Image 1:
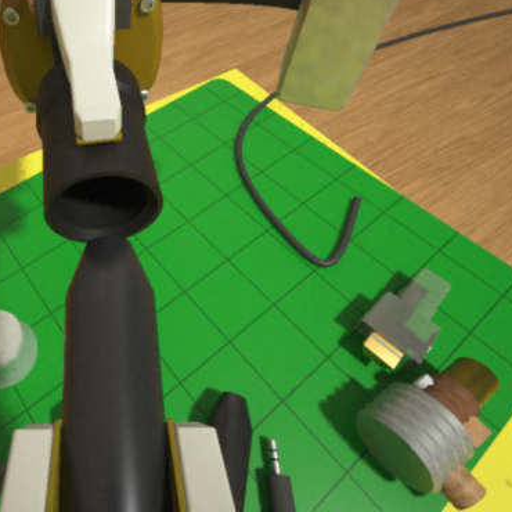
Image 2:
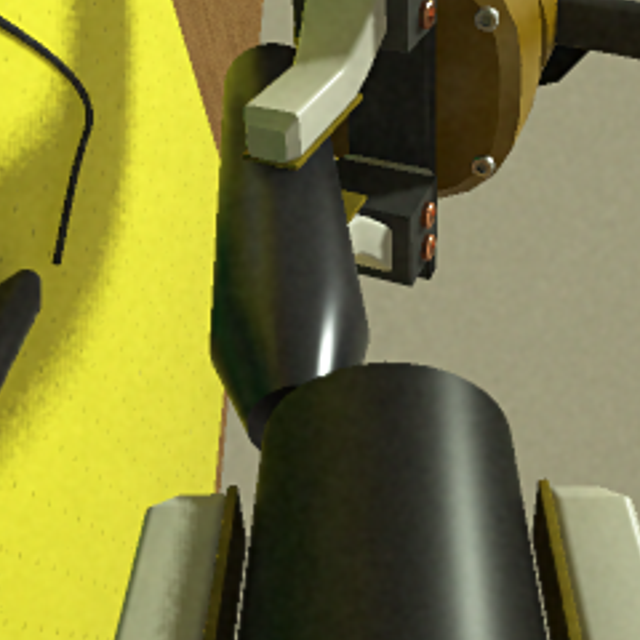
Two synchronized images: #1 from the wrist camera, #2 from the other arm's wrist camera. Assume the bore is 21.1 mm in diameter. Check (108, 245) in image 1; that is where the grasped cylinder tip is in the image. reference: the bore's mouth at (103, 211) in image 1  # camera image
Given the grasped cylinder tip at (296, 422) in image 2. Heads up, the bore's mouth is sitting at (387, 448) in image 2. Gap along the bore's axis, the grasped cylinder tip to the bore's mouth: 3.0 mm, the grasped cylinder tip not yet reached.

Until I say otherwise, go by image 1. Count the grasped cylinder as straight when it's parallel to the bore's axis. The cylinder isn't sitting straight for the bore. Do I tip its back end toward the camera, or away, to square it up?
Toward
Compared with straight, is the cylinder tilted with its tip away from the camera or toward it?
It's tilted with its tip toward the camera.
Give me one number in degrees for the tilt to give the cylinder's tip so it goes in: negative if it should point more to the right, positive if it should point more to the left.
+6.0°
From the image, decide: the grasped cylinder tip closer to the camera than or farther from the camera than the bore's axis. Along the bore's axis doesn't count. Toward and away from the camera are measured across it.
farther
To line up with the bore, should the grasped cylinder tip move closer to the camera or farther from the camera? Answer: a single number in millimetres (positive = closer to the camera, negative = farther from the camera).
10.3
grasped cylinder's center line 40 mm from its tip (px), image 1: (113, 437)
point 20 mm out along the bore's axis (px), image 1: (115, 292)
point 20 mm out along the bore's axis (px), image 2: (383, 308)
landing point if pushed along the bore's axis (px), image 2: (294, 447)
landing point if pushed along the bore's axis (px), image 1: (107, 235)
